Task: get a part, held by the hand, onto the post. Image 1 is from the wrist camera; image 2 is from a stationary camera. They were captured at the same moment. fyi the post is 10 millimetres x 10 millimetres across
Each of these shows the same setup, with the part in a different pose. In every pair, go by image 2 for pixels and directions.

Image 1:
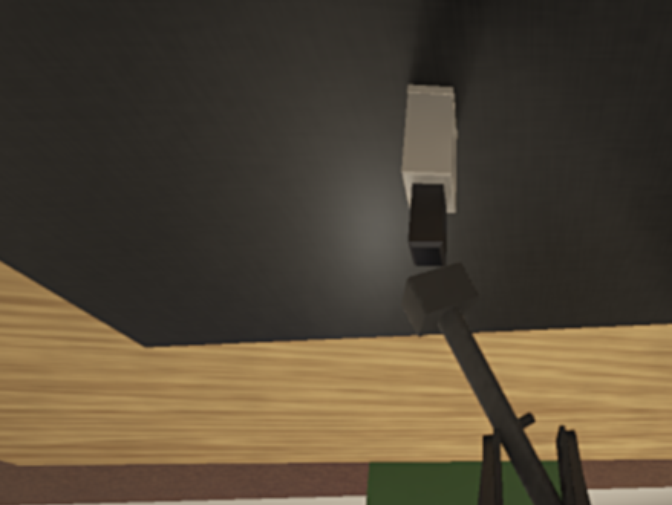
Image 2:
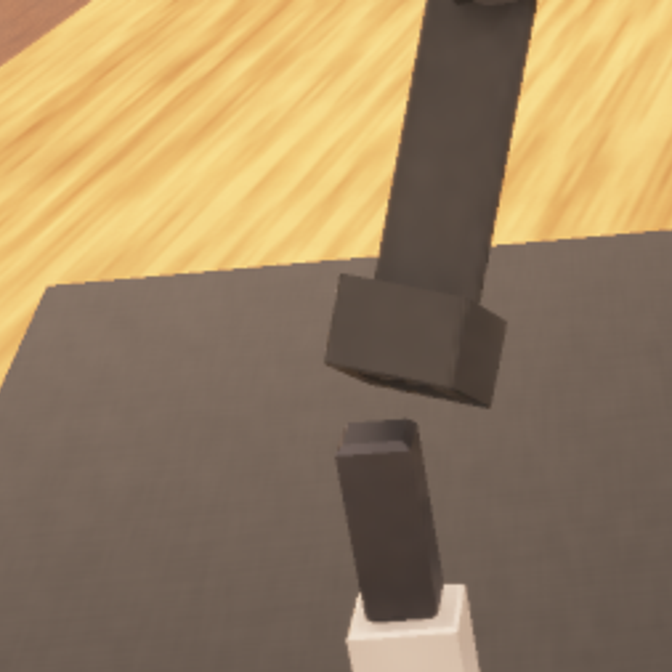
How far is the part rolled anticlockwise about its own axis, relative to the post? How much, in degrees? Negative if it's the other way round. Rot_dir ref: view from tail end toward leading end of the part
-15
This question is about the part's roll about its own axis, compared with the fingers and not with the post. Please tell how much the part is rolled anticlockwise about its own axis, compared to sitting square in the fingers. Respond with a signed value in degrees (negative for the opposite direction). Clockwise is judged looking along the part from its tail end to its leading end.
-22
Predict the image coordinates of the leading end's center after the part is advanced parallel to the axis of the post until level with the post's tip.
(415, 428)

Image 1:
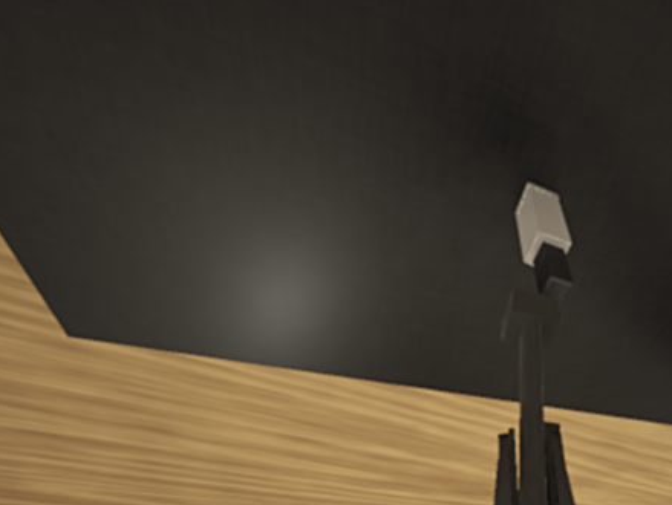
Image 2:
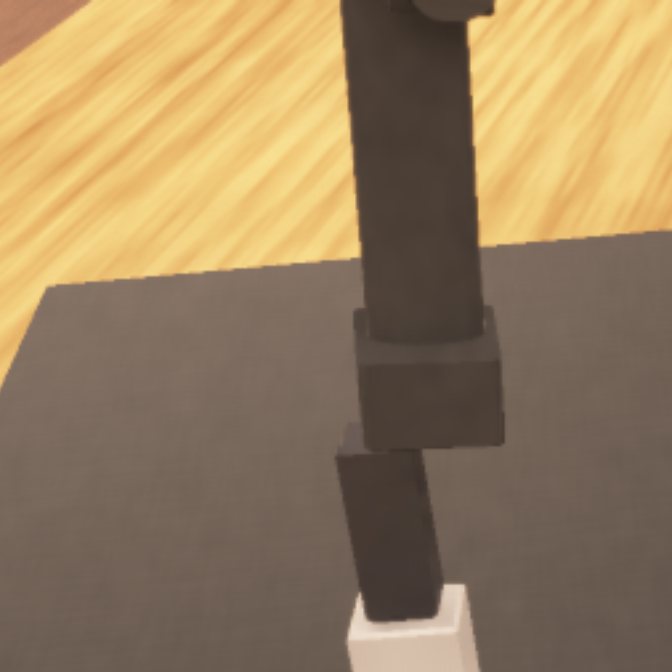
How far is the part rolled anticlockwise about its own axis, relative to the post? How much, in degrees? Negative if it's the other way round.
7
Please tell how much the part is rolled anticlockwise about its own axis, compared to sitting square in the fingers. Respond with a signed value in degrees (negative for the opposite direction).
-16
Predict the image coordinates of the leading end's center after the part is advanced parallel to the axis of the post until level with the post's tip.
(436, 448)

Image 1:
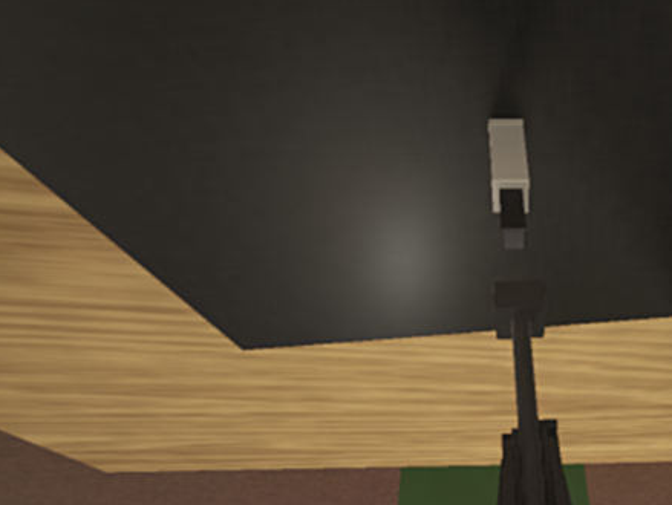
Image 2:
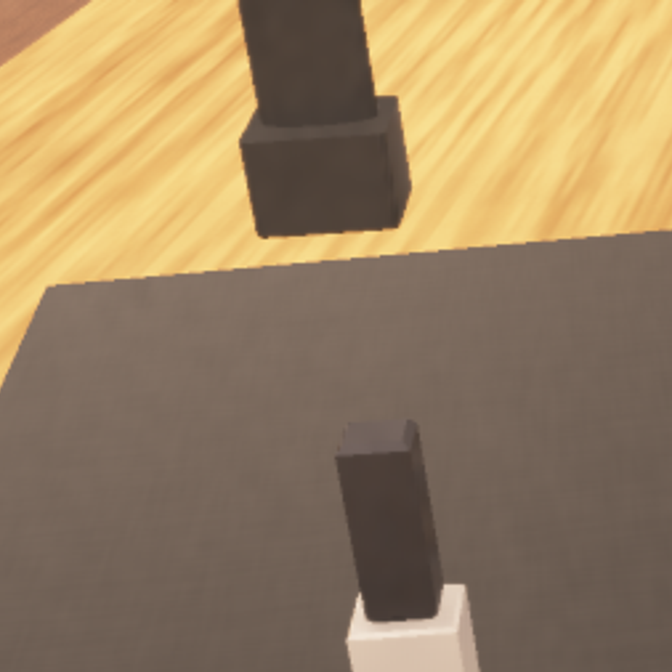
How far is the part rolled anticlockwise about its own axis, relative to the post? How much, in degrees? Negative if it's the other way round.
0
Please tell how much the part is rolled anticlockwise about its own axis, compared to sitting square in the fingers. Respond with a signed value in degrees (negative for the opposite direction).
0
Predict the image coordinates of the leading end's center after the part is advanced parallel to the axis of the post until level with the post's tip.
(375, 431)

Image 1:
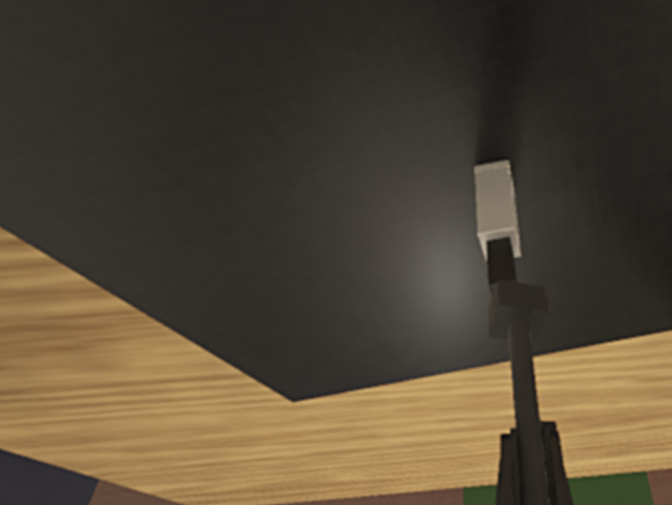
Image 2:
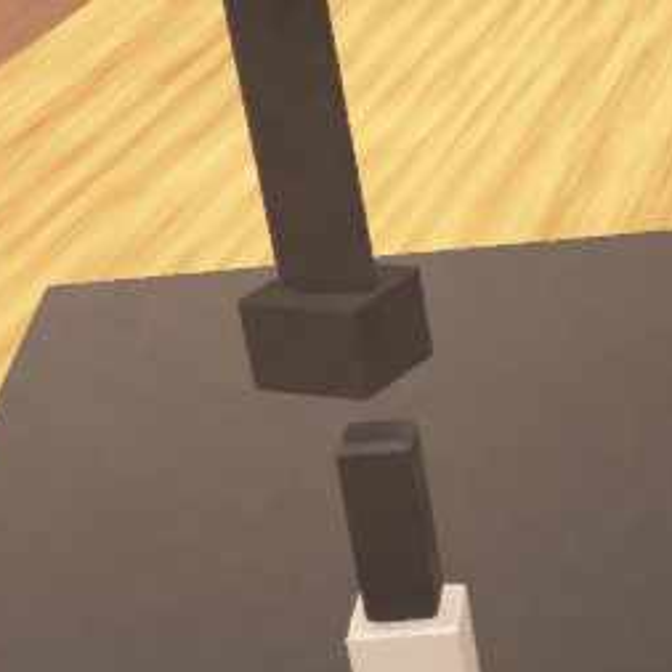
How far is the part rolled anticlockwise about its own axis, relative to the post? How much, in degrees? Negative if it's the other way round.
-25
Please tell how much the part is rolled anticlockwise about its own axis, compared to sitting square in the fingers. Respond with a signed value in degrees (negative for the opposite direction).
-16
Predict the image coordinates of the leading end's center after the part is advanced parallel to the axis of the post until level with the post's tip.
(354, 420)

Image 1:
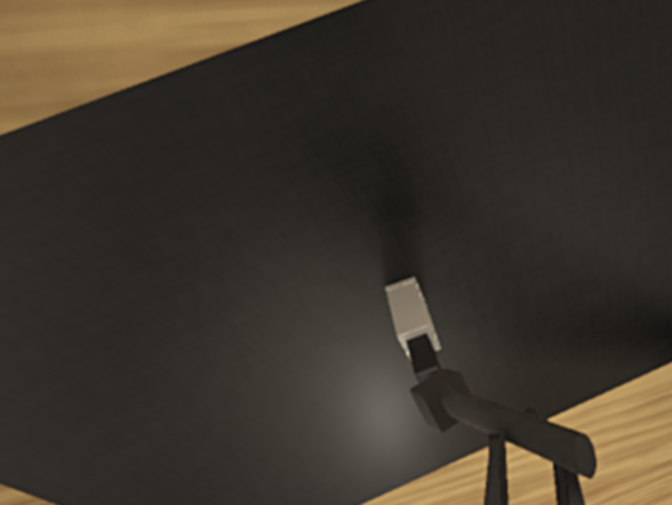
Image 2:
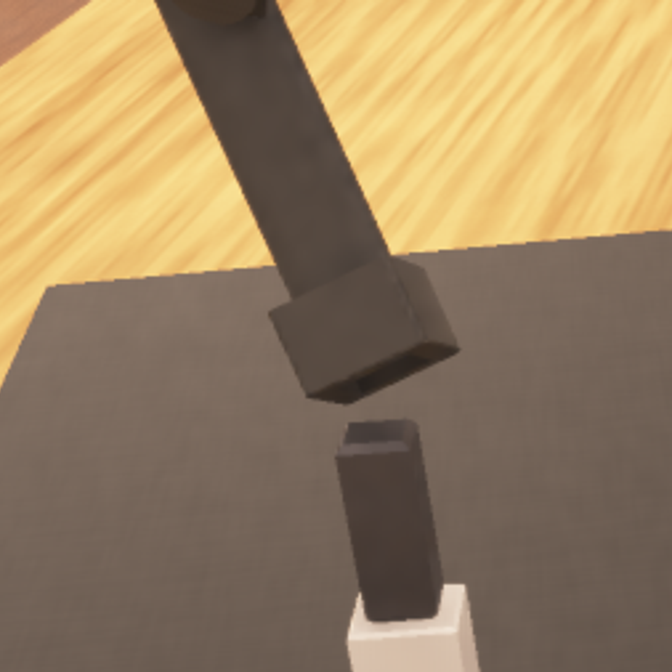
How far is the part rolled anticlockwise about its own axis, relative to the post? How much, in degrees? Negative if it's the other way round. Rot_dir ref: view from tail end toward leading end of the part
-3
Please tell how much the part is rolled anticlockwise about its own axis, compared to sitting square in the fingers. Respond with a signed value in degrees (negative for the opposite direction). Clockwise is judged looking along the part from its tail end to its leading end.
21
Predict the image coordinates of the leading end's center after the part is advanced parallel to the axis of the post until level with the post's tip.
(395, 430)

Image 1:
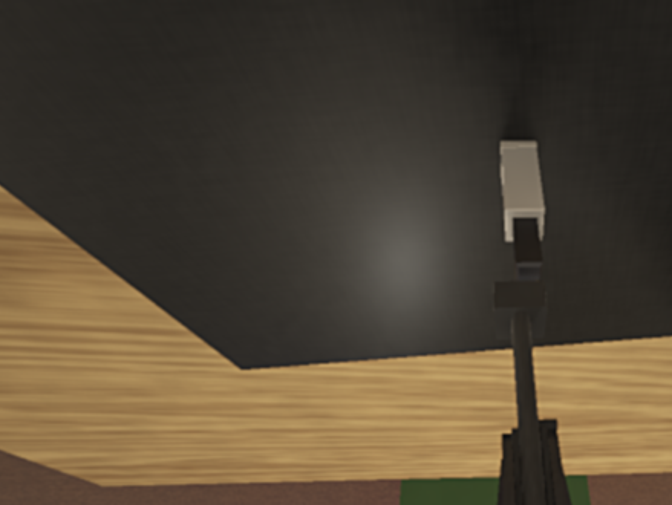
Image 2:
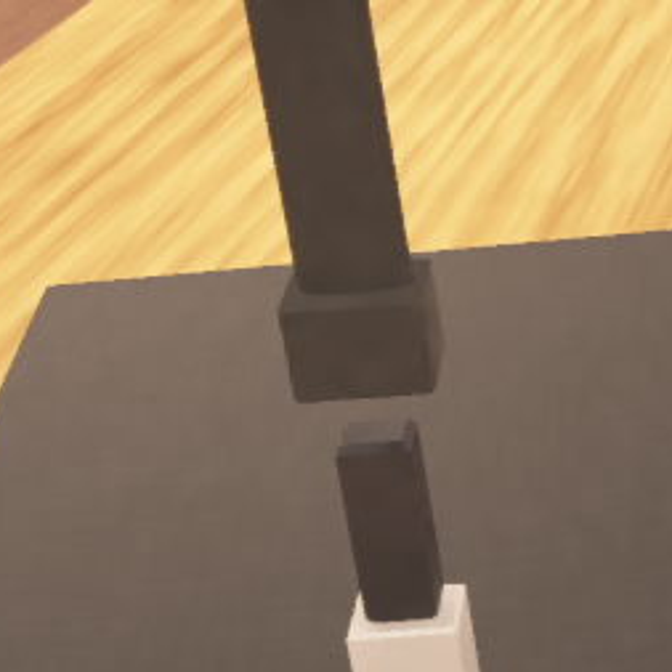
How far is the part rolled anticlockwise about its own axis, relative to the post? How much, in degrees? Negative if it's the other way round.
0
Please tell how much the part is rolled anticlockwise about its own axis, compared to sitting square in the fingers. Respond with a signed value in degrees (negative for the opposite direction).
0
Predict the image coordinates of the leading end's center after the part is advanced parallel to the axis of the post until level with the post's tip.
(383, 443)
